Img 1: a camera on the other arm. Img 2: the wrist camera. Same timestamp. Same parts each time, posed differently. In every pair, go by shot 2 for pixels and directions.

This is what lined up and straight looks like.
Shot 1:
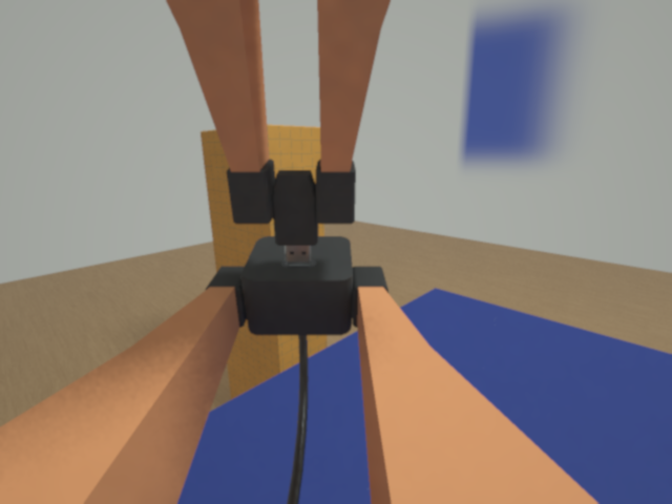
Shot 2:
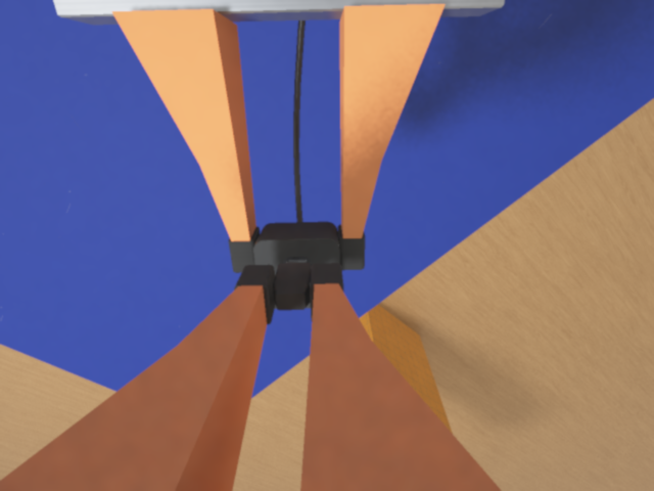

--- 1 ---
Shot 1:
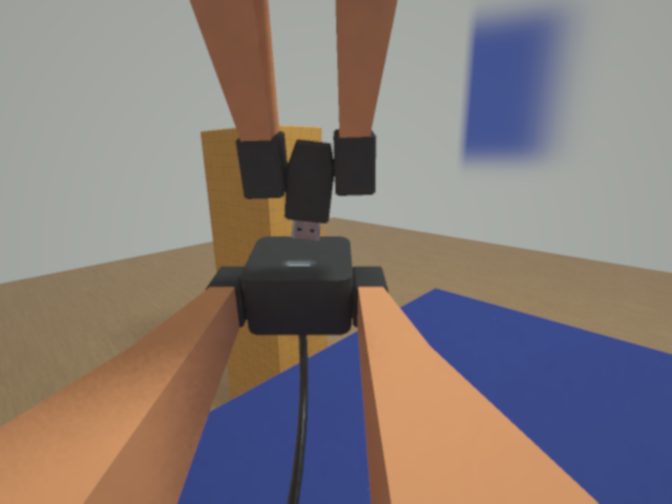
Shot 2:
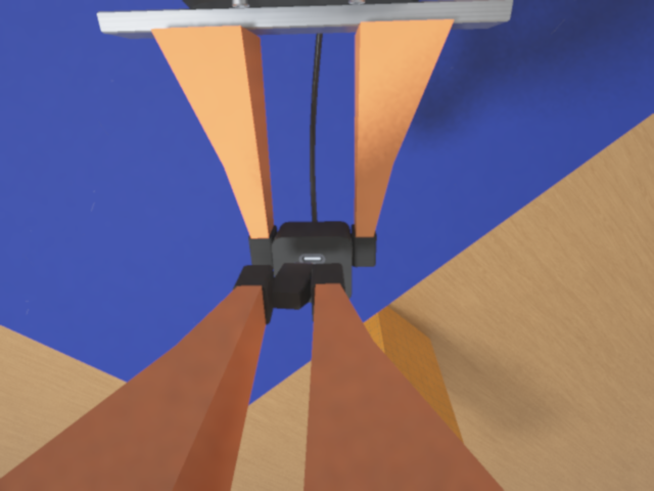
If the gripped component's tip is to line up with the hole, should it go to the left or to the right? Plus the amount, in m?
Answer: Right, 0.0029 m
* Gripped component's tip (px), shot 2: (303, 264)
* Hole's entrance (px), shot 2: (312, 259)

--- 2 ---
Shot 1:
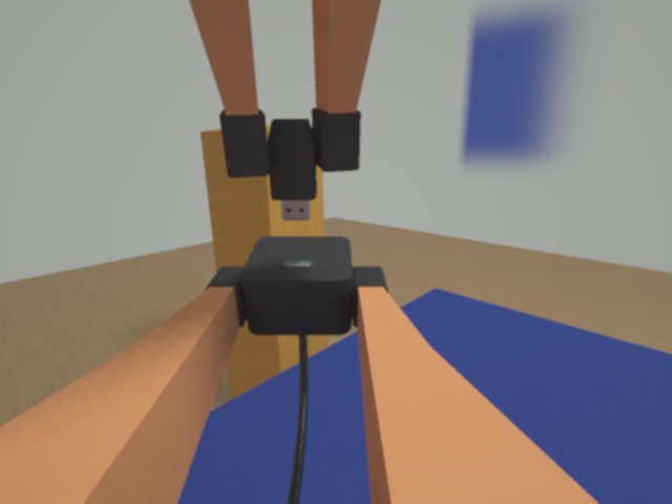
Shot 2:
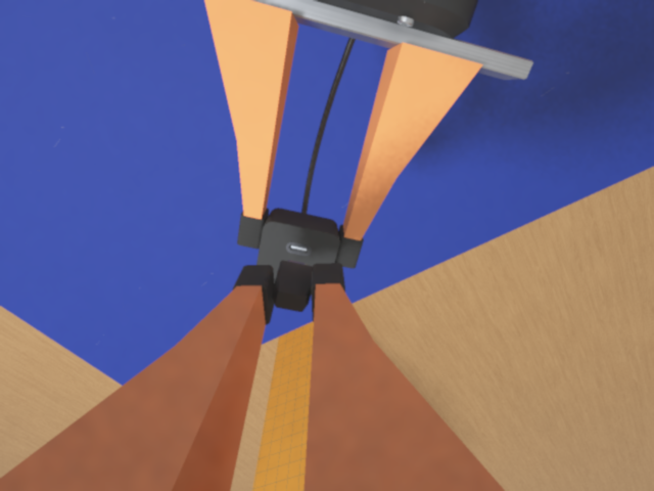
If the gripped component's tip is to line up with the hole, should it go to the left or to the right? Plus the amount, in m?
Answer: Left, 0.0001 m
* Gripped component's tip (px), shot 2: (296, 264)
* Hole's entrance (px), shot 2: (298, 249)
